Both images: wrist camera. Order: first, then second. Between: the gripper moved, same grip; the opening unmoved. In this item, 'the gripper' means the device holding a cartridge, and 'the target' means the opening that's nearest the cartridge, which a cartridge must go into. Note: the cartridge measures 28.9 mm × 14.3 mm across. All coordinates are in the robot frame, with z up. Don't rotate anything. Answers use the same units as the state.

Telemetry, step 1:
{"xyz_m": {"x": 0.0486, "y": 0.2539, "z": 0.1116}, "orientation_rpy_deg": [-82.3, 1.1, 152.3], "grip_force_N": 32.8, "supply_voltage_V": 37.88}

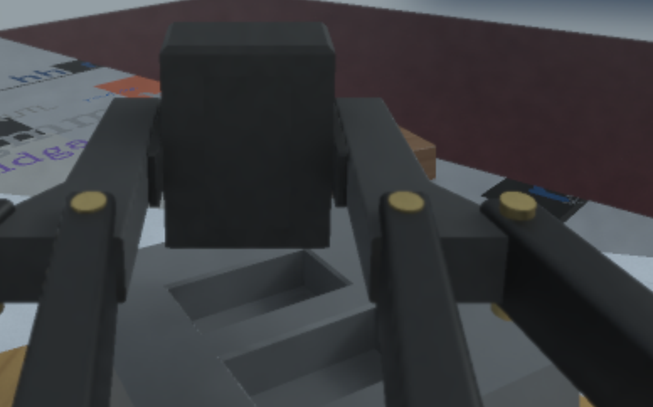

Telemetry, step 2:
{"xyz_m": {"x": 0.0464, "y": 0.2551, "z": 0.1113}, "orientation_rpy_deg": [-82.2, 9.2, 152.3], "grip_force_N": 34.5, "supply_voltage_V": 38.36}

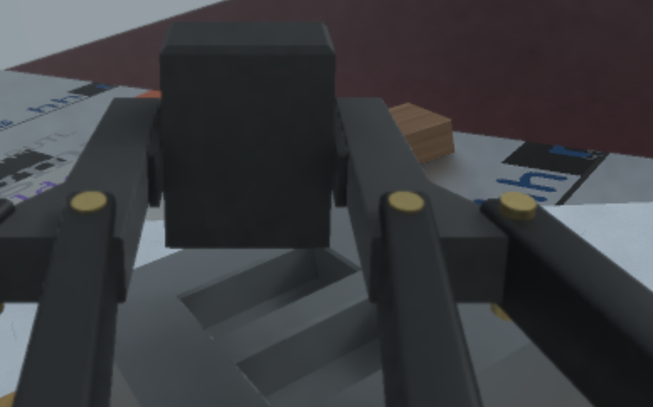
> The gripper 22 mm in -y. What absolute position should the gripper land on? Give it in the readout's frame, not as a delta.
{"x": 0.0464, "y": 0.2331, "z": 0.1113}
